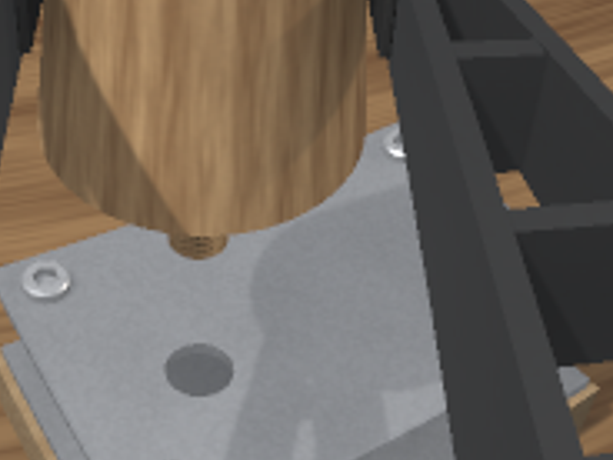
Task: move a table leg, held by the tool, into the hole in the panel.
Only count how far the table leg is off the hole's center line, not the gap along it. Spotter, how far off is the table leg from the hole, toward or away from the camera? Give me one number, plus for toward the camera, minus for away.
+1.3 mm
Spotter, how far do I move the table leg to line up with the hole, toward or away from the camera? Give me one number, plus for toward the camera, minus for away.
-1.3 mm
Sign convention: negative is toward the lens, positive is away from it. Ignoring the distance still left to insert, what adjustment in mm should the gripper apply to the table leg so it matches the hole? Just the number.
1.3
